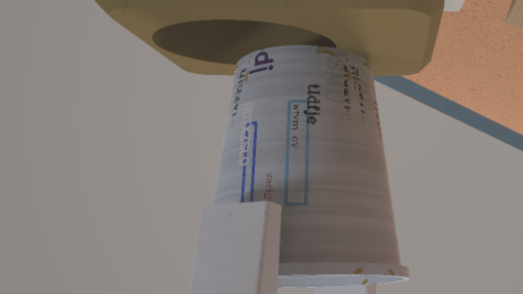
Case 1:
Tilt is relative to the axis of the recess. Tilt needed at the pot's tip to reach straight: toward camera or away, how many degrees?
Toward, 8°

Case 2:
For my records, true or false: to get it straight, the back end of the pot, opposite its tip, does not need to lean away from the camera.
False

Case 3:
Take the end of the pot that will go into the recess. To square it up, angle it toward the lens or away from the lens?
Toward the lens

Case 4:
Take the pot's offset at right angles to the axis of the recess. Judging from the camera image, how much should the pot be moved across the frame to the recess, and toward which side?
11.7 mm toward the left

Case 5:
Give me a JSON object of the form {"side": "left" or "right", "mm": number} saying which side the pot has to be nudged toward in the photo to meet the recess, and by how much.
{"side": "left", "mm": 11.7}

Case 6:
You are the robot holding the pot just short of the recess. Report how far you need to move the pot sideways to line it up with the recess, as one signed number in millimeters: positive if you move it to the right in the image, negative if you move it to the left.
-11.7 mm

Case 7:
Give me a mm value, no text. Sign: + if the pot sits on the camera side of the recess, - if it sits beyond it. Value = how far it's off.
-11.2

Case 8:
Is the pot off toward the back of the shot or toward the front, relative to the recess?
Toward the back
